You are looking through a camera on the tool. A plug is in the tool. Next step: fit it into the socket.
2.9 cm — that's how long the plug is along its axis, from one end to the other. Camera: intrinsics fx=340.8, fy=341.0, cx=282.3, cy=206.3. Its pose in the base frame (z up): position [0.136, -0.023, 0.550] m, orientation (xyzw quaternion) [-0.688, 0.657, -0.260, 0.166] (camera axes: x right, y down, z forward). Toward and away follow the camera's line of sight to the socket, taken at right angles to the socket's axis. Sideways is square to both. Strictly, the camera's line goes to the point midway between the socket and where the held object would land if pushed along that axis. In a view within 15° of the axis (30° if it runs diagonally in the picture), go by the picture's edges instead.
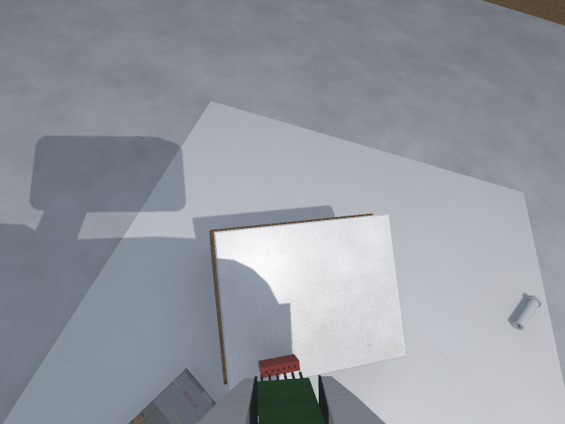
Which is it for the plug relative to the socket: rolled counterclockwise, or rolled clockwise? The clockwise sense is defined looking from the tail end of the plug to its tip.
clockwise

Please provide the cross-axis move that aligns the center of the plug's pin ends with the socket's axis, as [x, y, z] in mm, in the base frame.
[-9.4, -8.7, -6.3]

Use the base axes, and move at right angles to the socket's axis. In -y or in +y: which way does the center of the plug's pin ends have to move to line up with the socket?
-y

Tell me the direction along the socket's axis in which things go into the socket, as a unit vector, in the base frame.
[0.49, 0.10, -0.87]

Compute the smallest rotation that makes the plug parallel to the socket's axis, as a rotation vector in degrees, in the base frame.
[5, 6, 4]

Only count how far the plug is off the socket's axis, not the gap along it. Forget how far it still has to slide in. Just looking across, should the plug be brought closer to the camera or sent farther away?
farther away

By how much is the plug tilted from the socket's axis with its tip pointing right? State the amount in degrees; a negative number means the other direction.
9

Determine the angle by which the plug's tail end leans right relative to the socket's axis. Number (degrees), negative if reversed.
-9
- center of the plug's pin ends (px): (280, 373)
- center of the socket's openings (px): (281, 369)
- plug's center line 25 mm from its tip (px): (290, 422)
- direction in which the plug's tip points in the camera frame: [-0.11, -0.01, 0.99]
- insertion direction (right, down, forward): [-0.22, 0.09, 0.97]
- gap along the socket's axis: 35 mm
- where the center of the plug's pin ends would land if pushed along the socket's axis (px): (263, 342)
